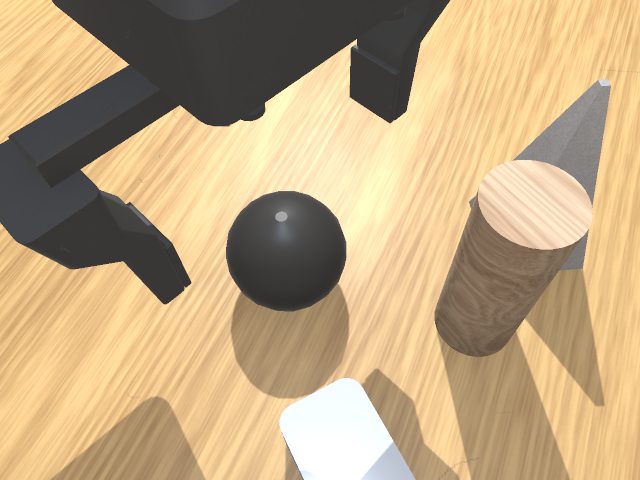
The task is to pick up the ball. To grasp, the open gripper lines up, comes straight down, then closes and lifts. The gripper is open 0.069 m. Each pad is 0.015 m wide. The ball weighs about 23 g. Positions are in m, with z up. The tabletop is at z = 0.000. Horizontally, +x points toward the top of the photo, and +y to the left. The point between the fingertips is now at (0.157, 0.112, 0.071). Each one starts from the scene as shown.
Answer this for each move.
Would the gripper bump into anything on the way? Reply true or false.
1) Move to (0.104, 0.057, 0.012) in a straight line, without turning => true
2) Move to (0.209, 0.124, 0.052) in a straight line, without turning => false
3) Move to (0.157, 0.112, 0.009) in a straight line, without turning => false
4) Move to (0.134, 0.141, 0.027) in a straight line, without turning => true
